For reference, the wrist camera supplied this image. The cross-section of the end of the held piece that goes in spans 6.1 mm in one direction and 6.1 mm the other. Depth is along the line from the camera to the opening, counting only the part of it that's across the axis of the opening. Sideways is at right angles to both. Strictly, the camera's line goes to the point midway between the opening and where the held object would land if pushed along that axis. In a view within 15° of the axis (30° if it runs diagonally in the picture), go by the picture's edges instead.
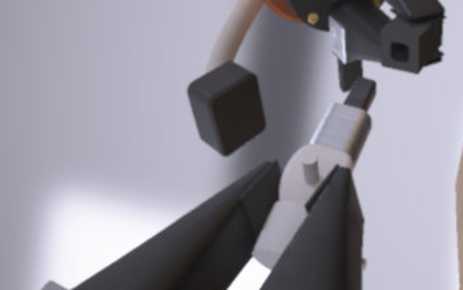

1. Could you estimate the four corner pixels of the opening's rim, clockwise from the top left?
(390, 41), (408, 45), (408, 63), (390, 59)

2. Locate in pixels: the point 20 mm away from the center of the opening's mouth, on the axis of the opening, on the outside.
(371, 82)

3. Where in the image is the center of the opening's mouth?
(399, 52)

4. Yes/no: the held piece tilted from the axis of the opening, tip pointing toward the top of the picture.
Yes

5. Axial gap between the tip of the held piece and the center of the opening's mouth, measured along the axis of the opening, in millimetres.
26.8 mm

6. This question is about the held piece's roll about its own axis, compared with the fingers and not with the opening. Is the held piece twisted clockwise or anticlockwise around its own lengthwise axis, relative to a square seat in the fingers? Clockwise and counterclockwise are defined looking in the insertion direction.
Clockwise

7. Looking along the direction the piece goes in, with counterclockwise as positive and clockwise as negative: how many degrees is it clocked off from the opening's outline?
-8°

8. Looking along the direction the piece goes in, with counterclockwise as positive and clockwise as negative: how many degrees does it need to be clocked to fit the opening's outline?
8°

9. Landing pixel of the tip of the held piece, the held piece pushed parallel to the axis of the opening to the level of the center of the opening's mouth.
(404, 44)

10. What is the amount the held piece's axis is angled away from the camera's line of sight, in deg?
44

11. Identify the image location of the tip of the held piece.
(366, 86)

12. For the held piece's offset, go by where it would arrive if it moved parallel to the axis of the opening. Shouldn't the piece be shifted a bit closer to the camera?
No

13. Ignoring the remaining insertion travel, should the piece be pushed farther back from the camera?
Yes.

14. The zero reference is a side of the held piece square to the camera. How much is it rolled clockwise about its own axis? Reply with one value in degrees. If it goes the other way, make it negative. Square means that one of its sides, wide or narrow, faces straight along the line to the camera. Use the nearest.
-19
